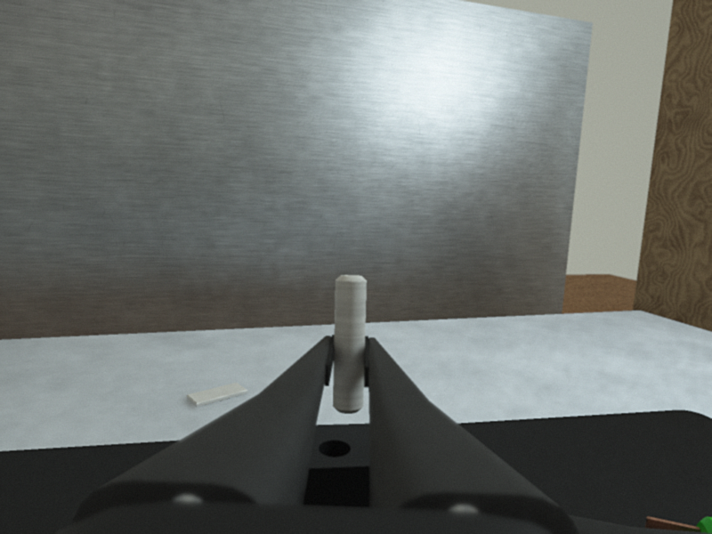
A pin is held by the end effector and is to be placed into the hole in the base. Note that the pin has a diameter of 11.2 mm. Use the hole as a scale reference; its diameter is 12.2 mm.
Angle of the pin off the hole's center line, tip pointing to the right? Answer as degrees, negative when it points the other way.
+1
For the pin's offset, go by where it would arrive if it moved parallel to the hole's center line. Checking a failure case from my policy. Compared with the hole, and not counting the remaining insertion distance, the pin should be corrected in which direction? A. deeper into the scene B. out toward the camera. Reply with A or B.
A
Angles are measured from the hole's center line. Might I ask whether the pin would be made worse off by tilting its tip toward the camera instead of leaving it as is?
Yes
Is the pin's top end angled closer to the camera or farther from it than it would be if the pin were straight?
It's angled farther from the camera.
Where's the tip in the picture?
(347, 410)
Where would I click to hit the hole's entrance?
(334, 448)
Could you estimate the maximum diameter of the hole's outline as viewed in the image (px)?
32 px
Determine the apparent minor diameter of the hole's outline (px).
17 px
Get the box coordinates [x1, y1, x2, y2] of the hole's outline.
[318, 440, 350, 457]
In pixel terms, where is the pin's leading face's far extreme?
(347, 407)
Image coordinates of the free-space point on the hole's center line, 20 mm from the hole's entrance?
(336, 398)
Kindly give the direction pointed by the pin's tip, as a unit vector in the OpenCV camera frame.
[-0.02, 1.00, 0.03]
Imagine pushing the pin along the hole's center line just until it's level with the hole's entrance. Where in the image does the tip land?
(346, 453)
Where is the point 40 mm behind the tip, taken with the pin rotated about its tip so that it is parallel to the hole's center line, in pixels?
(351, 303)
